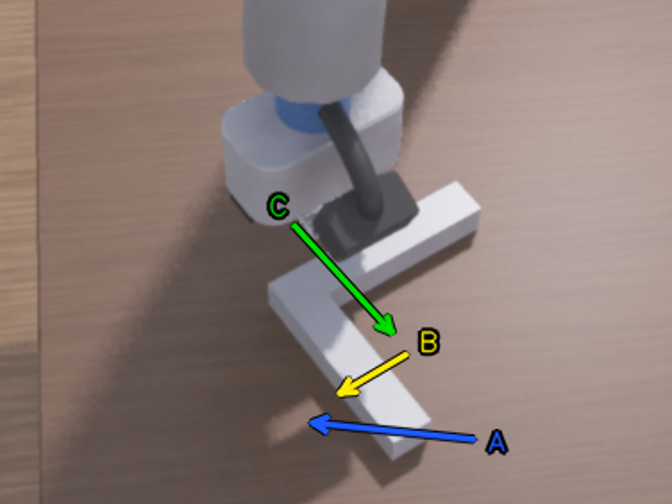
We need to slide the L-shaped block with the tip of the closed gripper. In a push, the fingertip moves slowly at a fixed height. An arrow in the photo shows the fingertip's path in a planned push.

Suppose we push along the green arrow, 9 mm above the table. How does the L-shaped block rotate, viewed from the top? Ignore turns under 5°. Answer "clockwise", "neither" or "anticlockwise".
neither
